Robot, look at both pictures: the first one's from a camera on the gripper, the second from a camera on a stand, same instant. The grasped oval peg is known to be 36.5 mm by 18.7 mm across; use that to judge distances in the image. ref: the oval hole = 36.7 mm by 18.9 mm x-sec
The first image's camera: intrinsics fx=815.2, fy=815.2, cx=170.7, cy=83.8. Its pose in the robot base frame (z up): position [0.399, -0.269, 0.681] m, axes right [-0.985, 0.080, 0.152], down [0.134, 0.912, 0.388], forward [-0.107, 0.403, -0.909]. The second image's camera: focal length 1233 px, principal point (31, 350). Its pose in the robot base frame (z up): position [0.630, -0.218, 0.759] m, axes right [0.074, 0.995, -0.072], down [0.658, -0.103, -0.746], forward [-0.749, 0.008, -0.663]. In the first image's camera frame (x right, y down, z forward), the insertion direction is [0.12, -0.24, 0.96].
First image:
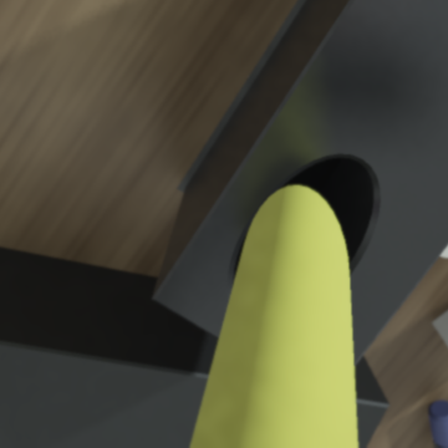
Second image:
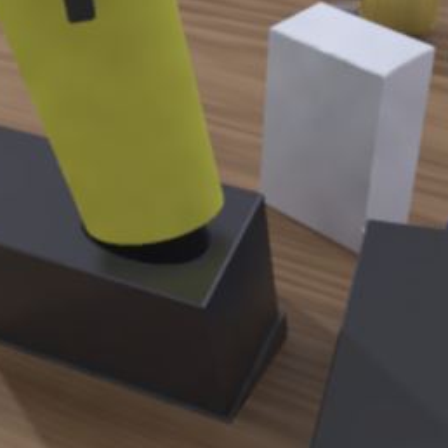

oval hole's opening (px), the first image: (301, 244)
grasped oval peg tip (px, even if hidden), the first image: (293, 283)
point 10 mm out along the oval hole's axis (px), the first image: (303, 269)
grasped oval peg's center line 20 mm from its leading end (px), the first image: (287, 341)
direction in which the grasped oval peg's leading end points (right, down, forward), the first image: [0.19, -0.20, 0.96]
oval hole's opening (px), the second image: (144, 230)
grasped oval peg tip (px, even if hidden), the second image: (154, 214)
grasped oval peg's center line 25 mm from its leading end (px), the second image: (135, 157)
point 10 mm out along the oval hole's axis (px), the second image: (138, 207)
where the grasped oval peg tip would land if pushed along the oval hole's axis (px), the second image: (158, 231)
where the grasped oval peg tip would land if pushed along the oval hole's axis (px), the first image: (292, 263)
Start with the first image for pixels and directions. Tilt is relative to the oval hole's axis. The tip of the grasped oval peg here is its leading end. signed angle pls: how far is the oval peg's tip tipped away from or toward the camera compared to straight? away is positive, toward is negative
+3°
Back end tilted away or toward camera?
toward
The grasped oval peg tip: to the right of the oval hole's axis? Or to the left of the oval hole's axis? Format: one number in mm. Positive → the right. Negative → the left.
-1.8
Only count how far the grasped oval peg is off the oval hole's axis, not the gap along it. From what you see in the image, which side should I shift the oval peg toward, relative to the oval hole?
The right
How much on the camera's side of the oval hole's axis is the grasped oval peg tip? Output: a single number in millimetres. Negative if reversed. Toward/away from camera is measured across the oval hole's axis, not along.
-3.7
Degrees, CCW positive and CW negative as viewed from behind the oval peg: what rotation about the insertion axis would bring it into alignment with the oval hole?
-30°
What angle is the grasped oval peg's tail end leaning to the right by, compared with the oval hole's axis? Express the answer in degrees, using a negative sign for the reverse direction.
-4
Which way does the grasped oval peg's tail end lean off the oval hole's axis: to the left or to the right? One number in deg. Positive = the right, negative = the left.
-4
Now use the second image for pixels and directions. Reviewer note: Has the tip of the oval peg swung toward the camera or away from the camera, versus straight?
The tip has swung 3° away from the camera.
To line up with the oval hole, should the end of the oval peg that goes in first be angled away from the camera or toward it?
toward
